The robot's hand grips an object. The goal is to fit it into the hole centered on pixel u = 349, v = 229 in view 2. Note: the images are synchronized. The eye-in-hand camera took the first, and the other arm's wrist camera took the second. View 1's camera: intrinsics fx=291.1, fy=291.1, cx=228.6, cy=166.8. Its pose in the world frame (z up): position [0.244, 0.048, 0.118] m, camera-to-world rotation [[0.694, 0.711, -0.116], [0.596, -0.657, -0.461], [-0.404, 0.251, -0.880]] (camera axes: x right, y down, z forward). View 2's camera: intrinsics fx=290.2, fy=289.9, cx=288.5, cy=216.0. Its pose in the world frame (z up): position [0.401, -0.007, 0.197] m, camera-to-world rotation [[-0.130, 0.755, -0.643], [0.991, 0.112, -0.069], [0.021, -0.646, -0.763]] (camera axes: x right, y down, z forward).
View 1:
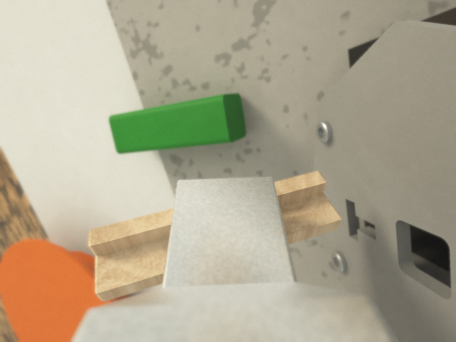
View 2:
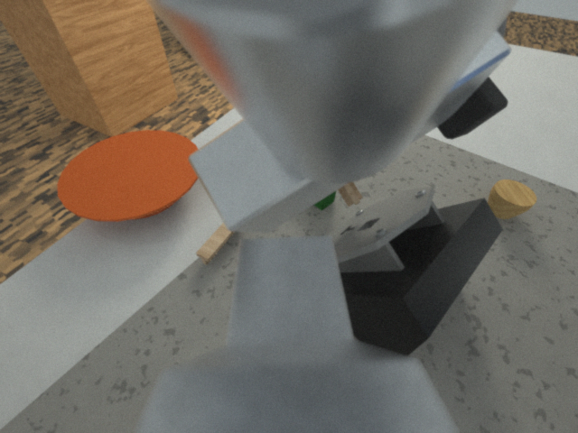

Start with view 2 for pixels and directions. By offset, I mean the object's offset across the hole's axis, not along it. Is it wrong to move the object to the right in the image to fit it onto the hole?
Yes

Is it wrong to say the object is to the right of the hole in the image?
No

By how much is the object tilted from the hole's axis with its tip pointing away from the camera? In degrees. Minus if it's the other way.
2

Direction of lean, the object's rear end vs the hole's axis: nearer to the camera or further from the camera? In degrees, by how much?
nearer, 2°

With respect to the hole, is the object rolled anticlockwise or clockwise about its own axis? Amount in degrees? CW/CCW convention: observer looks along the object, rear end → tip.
clockwise, 34°

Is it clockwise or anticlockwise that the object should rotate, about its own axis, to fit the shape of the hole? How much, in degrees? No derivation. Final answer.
anticlockwise, 34°

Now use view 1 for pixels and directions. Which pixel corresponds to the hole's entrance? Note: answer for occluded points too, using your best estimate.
(360, 224)

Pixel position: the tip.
(327, 204)

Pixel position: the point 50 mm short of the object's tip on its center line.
(107, 267)

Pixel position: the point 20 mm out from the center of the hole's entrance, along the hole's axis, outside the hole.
(293, 243)

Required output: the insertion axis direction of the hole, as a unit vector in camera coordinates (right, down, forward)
[0.96, -0.21, 0.17]

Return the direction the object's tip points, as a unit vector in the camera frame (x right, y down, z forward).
[0.95, -0.23, 0.21]

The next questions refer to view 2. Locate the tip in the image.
(356, 202)

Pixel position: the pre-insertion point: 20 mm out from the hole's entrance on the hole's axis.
(334, 205)

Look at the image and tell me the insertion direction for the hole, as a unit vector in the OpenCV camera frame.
[0.55, 0.83, 0.09]

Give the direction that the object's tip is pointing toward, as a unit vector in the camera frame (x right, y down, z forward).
[0.54, 0.83, 0.13]

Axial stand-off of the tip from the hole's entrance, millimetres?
13.1 mm

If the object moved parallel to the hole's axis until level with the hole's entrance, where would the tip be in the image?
(366, 218)

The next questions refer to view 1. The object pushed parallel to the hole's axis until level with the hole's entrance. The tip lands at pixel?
(376, 191)

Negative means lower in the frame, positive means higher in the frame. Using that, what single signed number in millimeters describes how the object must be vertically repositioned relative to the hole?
-7.0 mm

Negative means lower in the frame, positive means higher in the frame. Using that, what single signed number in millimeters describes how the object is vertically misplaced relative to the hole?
+7.0 mm

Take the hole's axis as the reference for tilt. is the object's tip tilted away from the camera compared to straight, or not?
yes

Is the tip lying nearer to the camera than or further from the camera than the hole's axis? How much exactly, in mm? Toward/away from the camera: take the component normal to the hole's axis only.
nearer, 12.0 mm
